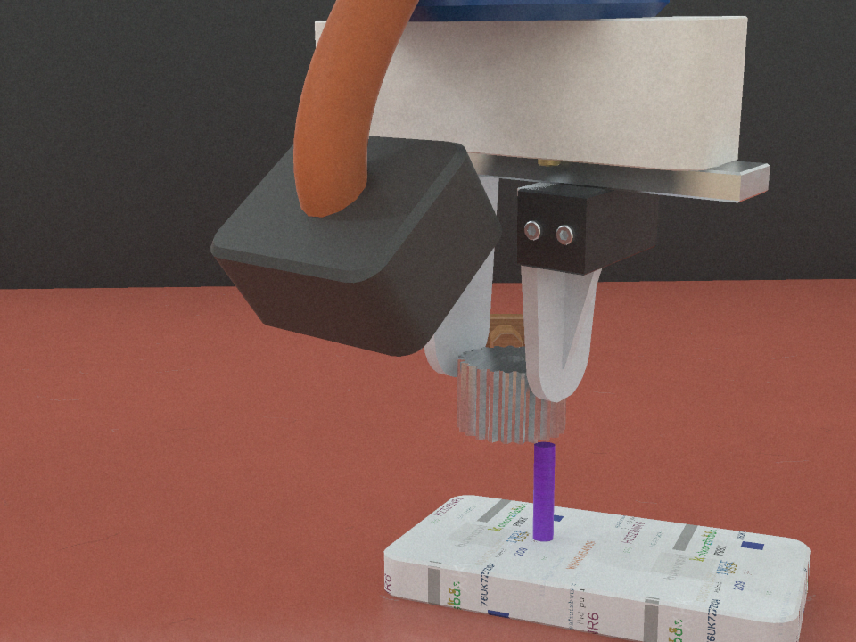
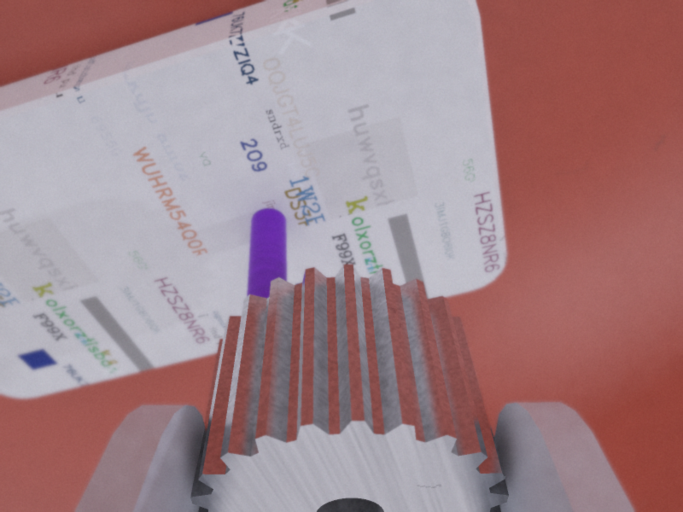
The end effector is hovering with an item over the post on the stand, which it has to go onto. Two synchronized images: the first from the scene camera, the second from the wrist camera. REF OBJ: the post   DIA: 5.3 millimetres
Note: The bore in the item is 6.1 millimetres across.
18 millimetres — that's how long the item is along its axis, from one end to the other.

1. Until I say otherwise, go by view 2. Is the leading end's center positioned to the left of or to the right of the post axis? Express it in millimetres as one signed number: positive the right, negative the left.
9
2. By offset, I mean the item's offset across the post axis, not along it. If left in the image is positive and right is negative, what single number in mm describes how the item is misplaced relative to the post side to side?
-9 mm
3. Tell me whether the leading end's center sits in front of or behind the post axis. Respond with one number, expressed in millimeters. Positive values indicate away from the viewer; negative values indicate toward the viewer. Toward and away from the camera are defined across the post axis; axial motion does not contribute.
-2
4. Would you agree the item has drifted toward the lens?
Yes
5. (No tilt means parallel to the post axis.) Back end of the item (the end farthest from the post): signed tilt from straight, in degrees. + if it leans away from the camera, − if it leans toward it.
-2.8°
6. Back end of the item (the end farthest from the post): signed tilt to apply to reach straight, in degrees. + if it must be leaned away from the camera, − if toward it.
2.8°
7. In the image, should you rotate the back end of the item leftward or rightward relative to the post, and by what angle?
Rightward, 2.9°
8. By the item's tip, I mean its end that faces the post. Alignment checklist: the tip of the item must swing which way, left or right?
left
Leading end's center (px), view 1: (510,426)
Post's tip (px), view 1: (544,444)
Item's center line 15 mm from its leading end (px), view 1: (512,369)
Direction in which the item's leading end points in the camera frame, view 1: [-0.01, 0.98, 0.21]
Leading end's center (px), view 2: (343,359)
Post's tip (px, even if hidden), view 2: (265,350)
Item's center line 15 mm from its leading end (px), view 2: (348,485)
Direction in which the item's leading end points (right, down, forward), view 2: [-0.02, -0.62, 0.78]
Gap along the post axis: 4 mm
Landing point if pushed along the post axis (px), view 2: (340,333)
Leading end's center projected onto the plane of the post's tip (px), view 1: (510,440)
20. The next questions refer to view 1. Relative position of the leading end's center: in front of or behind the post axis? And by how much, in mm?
Behind, 3 mm
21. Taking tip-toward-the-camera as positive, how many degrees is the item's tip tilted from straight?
-4.0 degrees
